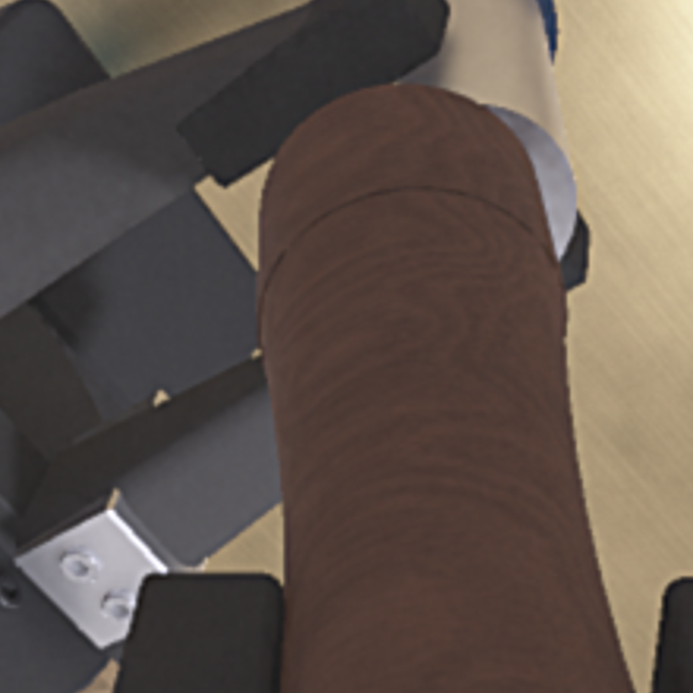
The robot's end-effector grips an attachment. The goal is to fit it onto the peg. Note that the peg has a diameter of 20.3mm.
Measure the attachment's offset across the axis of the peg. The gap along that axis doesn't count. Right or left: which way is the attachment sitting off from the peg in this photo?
left

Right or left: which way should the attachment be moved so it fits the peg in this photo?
right

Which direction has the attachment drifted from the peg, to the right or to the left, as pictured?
It has drifted to the left.

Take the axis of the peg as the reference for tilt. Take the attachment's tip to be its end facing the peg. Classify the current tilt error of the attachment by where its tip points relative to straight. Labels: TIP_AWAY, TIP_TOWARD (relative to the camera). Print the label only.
TIP_TOWARD

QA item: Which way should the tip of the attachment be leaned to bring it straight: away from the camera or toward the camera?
The tip should be leaned 7° away from the camera.

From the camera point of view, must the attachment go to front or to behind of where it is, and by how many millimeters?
To behind, 2 mm

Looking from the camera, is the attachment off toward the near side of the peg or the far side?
Near side

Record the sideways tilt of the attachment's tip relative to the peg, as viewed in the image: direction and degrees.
Left, 4°

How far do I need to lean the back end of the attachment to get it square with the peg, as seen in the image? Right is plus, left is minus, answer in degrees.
-4°
